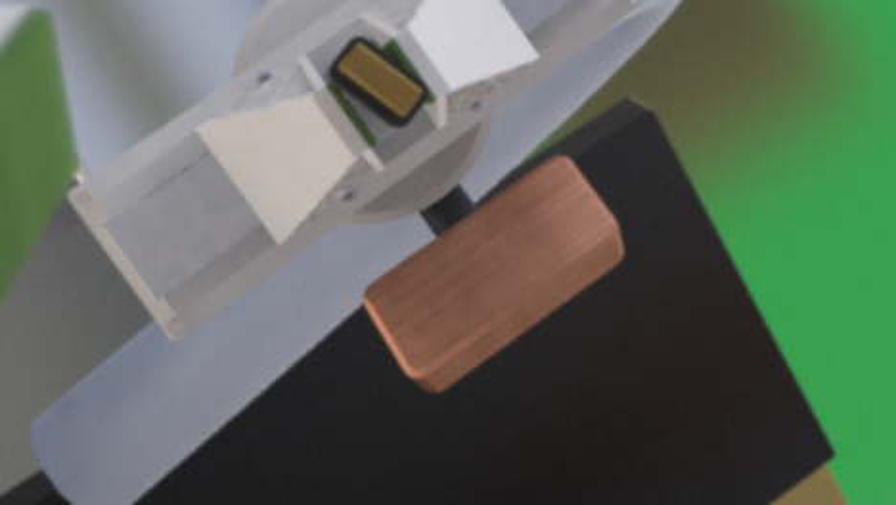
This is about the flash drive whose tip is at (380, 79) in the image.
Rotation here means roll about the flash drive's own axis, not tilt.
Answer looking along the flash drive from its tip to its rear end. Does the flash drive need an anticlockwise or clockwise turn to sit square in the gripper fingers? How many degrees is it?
Clockwise, 17°
